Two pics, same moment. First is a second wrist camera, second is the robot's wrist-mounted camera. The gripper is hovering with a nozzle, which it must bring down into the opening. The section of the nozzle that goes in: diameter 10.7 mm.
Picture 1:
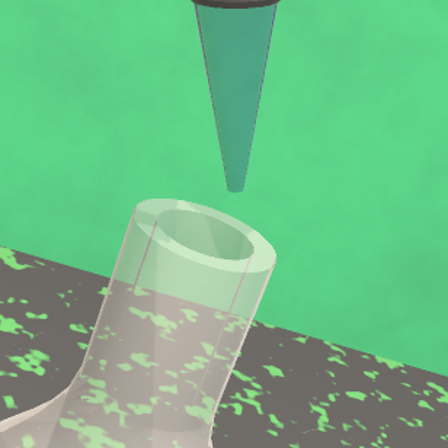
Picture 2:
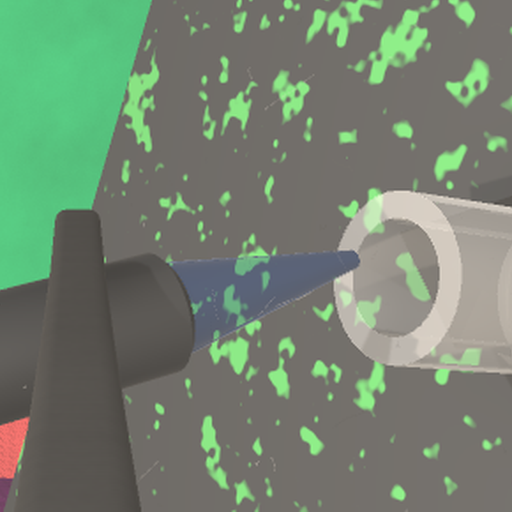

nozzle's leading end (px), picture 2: [354, 259]
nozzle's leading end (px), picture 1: [235, 189]
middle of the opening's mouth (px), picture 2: [394, 277]
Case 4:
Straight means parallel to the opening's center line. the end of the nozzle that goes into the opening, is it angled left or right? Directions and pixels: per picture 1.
right
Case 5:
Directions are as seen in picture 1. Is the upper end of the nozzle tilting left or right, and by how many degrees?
Left, 19.3 degrees
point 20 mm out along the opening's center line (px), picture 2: [267, 262]
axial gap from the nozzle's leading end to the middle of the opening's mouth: 7.5 mm
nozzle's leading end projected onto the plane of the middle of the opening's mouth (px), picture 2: [400, 264]
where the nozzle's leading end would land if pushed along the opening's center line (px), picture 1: [217, 238]
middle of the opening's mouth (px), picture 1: [205, 234]
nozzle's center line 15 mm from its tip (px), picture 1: [235, 80]
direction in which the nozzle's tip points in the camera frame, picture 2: [0.88, -0.17, 0.44]
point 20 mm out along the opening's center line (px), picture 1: [255, 100]
